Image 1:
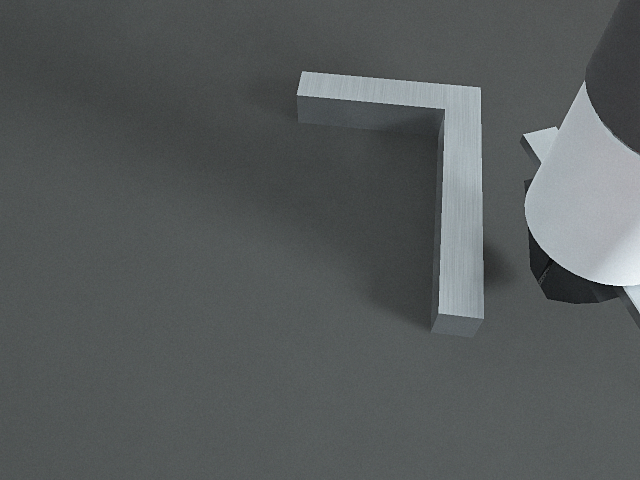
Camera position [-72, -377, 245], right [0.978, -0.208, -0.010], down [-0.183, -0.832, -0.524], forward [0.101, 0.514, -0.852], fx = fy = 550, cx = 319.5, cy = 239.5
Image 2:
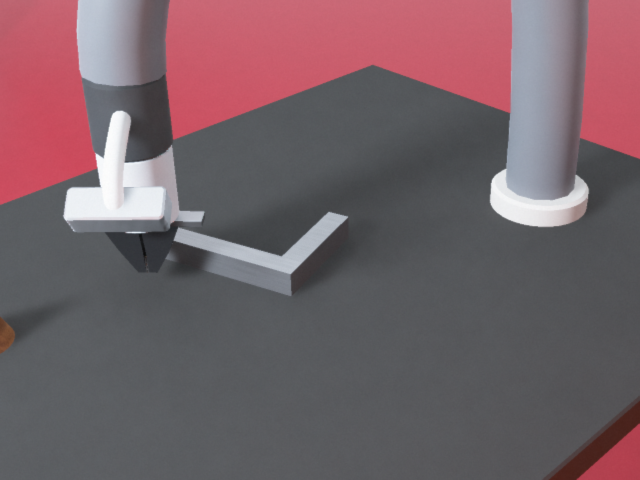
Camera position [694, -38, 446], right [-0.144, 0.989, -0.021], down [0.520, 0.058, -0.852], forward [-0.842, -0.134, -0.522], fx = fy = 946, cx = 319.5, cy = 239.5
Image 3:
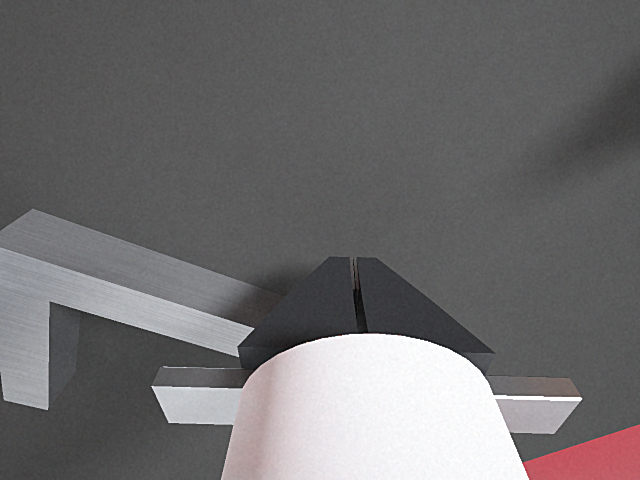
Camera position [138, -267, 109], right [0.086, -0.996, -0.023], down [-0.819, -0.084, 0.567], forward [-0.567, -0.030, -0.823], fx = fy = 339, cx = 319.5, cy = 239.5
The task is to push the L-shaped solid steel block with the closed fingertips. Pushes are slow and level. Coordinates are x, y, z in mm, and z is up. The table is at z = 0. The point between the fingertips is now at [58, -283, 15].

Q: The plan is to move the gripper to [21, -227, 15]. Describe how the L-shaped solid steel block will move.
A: It slides, and turns clockwise by about 15° (seen from above).

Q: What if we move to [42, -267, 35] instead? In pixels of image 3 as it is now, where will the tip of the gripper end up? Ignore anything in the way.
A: [300, 348]

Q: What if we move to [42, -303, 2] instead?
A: [390, 289]

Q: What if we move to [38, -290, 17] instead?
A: [360, 319]

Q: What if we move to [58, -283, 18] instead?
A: [351, 281]

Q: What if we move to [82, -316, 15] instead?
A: [458, 229]

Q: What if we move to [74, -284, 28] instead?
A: [362, 264]
